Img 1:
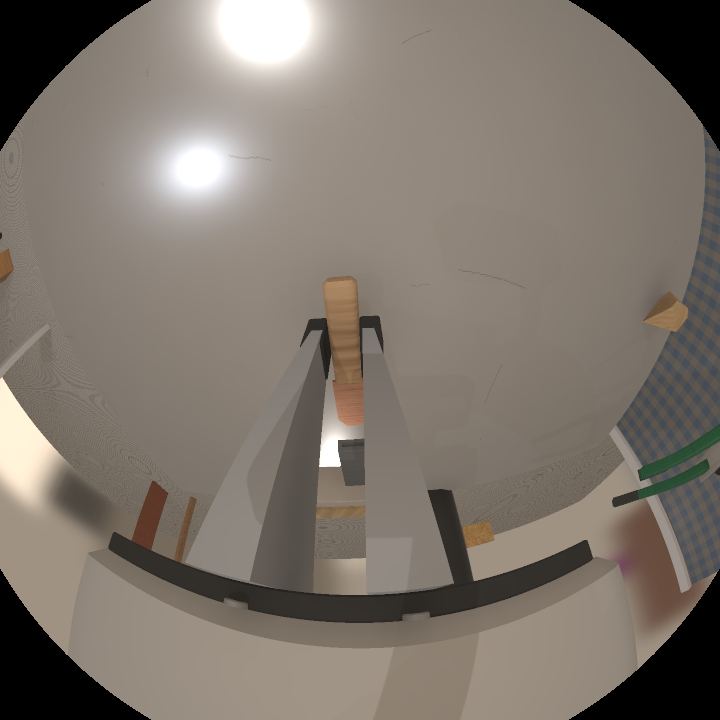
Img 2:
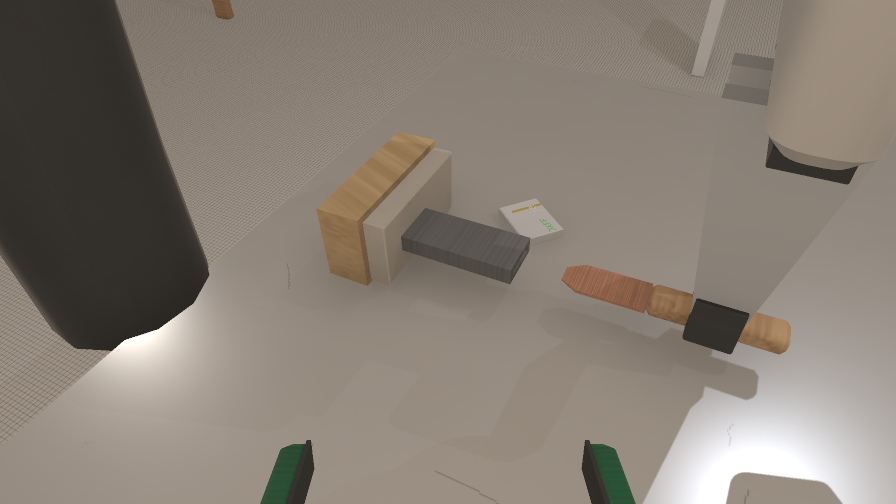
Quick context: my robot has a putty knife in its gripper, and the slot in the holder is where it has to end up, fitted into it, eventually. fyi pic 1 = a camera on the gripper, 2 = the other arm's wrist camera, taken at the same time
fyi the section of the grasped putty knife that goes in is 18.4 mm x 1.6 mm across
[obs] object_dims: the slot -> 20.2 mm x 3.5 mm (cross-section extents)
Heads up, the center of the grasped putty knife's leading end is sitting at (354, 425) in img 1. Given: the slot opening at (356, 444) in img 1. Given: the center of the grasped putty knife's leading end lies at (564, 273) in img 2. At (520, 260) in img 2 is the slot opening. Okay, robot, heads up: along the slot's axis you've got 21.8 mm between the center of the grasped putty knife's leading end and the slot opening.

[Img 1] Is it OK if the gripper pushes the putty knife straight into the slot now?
Yes. It's lined up and straight, so guide it straight in.
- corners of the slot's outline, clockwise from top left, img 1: (341, 443), (370, 441), (370, 445), (341, 447)
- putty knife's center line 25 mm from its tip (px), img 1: (351, 398)
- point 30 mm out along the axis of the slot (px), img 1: (353, 416)
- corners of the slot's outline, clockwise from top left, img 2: (528, 245), (527, 250), (512, 276), (512, 271)
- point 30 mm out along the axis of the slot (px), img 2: (581, 278)
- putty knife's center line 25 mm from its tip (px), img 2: (617, 289)
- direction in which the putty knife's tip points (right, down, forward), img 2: [-0.90, -0.27, 0.34]
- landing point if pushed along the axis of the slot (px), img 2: (520, 260)
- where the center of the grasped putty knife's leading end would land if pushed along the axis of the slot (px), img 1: (356, 444)
